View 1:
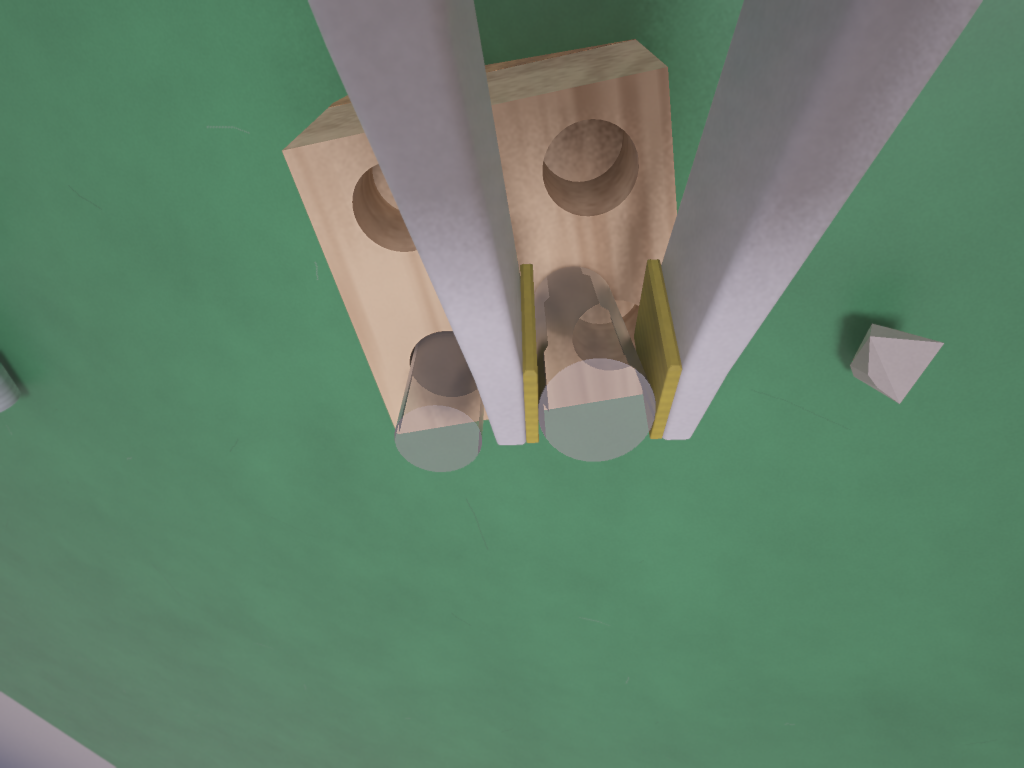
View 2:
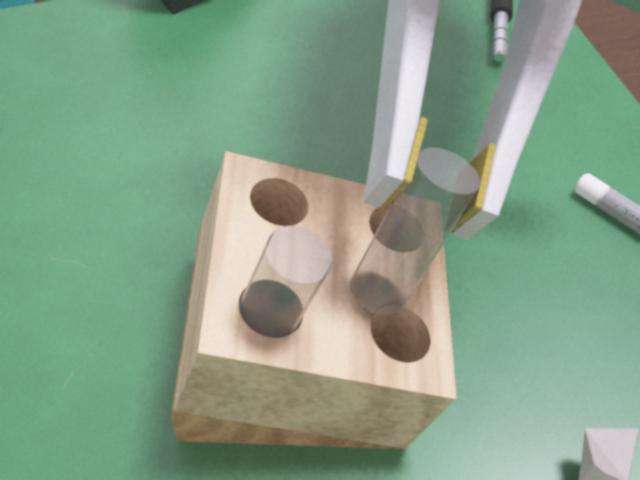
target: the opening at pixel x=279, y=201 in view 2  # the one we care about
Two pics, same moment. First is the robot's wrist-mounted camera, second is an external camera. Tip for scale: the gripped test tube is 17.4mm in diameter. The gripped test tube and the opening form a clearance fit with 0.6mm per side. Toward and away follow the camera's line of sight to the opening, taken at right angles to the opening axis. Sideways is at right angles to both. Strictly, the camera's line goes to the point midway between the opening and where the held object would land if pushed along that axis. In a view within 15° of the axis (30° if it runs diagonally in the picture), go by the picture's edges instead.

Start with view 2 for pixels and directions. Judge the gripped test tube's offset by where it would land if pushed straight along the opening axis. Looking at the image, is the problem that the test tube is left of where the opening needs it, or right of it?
It's right of it.

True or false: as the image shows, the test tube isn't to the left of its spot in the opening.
True

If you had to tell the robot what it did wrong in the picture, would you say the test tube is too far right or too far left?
I'd say it's too far right.

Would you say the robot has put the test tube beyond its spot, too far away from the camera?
No

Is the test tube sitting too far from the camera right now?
No

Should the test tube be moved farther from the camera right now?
Yes

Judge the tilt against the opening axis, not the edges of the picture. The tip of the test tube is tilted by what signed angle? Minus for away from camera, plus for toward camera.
+9°

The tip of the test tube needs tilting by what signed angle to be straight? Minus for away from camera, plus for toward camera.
-9°
